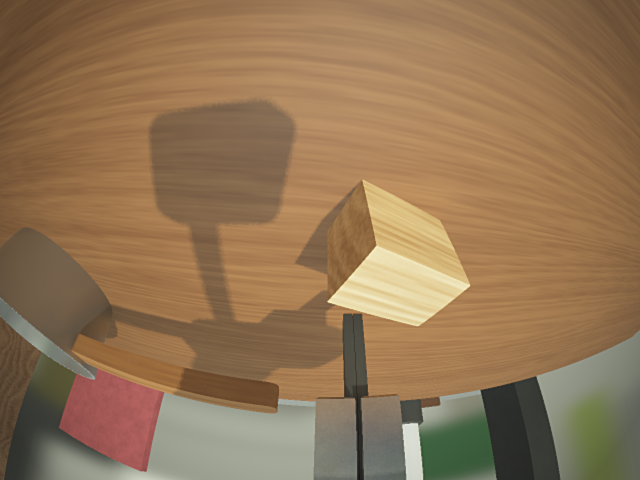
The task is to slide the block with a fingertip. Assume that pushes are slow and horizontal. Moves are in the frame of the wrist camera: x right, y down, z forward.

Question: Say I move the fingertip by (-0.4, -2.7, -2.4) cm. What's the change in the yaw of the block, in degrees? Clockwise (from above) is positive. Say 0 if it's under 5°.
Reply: 28
